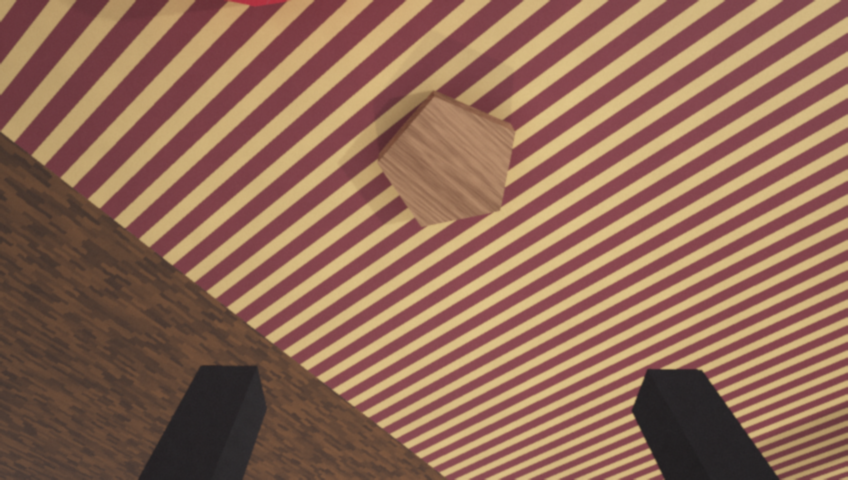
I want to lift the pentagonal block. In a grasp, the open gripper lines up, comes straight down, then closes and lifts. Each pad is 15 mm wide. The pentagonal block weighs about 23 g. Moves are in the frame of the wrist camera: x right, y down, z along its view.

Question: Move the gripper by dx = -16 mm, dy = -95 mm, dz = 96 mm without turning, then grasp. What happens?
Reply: A finger hits the pentagonal block on the way in.

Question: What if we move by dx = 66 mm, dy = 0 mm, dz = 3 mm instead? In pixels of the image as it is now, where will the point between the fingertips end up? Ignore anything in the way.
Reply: (708, 381)

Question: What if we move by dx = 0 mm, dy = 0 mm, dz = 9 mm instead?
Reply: (448, 374)
